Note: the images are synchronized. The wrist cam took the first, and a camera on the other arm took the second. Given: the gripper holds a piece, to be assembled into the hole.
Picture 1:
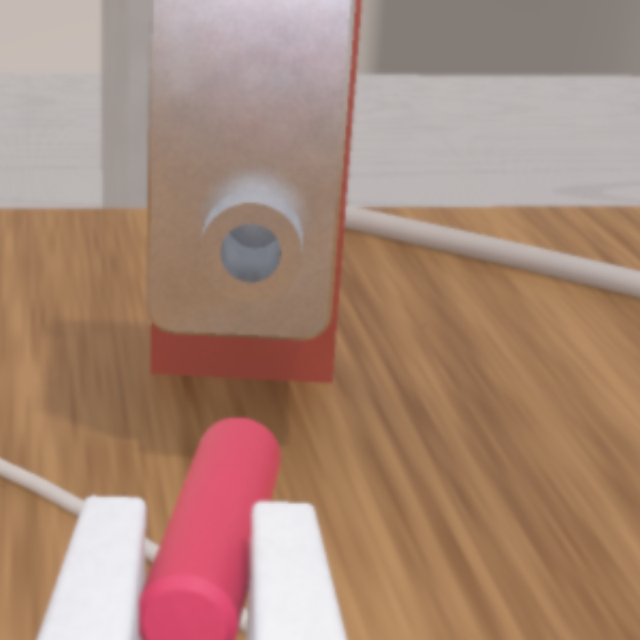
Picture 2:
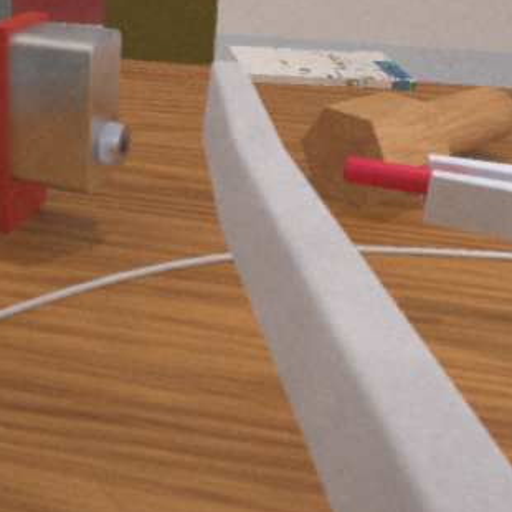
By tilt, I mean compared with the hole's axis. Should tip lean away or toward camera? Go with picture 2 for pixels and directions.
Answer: toward

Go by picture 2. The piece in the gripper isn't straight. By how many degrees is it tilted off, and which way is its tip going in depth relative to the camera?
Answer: 5°, tip away from the camera

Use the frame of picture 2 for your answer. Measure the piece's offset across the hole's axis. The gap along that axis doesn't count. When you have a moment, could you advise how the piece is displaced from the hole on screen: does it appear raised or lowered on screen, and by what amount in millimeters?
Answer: Raised, 4.6 mm

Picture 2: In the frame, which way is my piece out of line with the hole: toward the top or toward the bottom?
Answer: top
